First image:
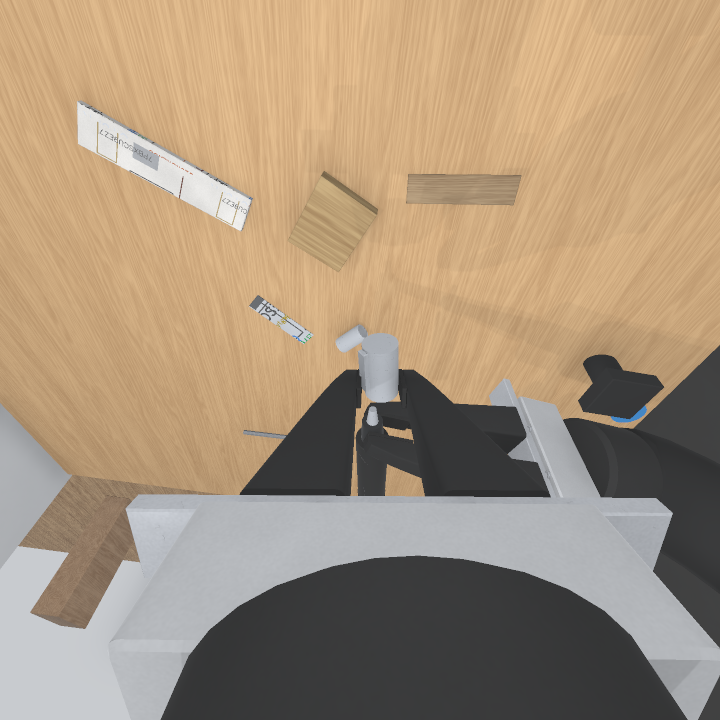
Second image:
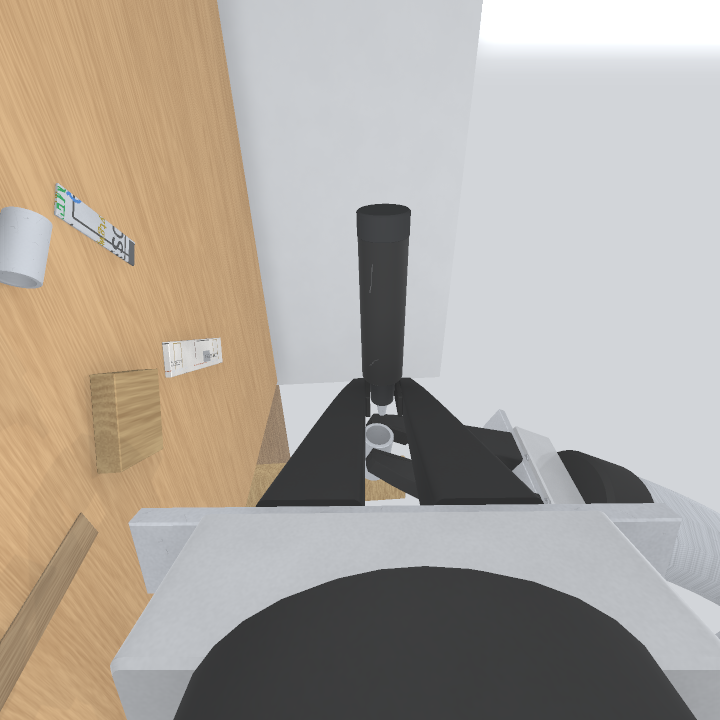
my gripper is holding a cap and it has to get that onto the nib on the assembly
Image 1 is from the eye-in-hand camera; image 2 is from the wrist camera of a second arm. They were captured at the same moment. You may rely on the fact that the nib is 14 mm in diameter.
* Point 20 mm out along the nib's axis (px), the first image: (373, 385)
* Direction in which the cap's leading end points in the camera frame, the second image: [0.07, -0.78, -0.62]

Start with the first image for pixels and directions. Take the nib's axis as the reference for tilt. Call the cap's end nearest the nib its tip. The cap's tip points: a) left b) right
b
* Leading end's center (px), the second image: (378, 434)
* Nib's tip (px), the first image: (372, 409)
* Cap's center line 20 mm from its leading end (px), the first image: (380, 362)

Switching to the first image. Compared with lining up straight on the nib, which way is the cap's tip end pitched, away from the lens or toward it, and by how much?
Toward the lens, 6°

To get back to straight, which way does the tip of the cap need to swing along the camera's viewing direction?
Away from the camera
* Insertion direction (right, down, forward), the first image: [0.01, 0.72, 0.70]
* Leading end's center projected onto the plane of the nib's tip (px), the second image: (378, 419)

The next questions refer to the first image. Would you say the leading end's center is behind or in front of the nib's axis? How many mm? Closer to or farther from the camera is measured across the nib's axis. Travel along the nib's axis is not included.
3 mm behind

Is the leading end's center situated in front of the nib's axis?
No
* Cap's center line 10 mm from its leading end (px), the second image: (376, 445)
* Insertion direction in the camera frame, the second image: [-0.03, -0.81, -0.58]
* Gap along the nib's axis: 13 mm

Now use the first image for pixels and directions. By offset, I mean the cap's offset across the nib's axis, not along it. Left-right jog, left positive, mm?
5 mm

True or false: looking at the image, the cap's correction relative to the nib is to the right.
False
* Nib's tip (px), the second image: (381, 412)
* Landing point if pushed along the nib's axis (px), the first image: (381, 406)
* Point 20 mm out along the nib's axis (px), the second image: (381, 437)
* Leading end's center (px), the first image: (381, 391)
